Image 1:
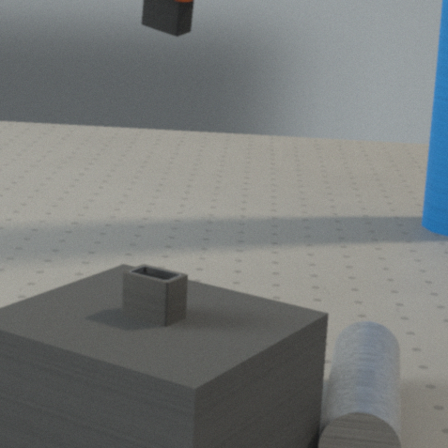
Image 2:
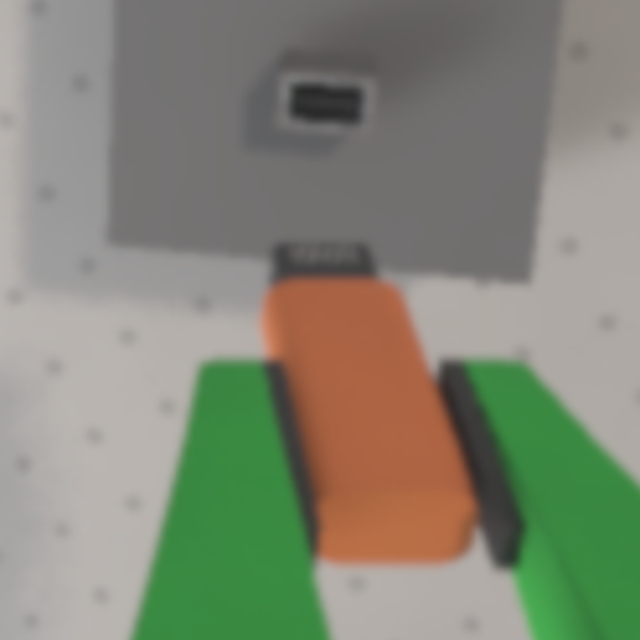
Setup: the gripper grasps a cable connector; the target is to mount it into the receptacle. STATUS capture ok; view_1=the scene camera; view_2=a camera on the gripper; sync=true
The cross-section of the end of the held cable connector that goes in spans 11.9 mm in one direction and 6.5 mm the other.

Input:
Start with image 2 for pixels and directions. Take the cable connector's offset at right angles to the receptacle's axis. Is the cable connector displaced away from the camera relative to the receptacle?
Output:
No

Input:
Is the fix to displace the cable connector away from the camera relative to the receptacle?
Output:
Yes

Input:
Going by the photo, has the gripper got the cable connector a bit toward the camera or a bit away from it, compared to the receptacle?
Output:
A bit toward the camera, 1 mm.

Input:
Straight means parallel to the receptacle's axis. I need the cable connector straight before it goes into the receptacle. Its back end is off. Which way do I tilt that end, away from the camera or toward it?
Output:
Toward the camera.

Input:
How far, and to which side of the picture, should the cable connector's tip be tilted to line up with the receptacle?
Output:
10.7° to the right
